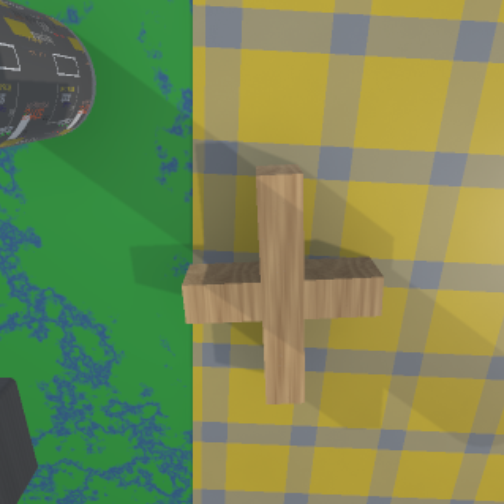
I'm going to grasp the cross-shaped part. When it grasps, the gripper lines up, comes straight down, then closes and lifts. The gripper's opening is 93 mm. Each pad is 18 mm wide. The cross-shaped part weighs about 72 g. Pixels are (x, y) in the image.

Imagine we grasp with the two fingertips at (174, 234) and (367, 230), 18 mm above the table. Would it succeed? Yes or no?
Yes
